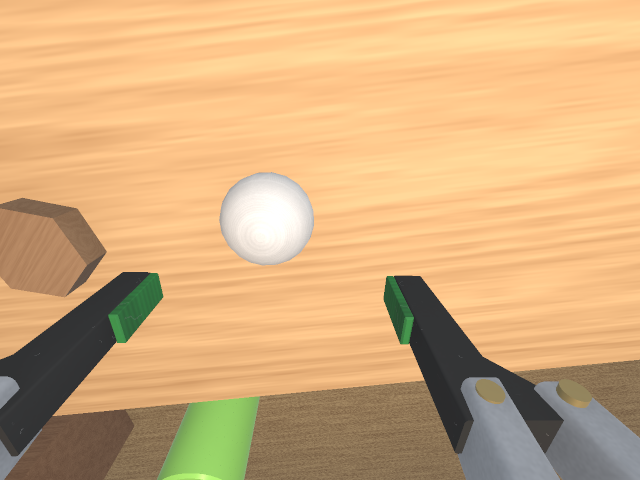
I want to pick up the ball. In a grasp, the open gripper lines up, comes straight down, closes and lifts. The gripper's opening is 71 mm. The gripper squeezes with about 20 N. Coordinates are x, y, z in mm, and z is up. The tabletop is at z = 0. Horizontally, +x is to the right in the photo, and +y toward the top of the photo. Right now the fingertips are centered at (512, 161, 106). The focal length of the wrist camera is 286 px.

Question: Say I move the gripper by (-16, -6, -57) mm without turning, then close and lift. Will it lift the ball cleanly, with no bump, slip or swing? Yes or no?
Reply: No
